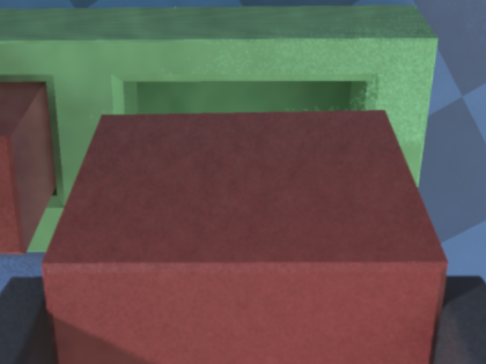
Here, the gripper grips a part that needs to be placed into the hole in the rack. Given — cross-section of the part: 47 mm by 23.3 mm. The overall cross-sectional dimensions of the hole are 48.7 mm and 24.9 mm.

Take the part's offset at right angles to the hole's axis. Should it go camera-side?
No.
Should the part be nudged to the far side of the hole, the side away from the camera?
Yes
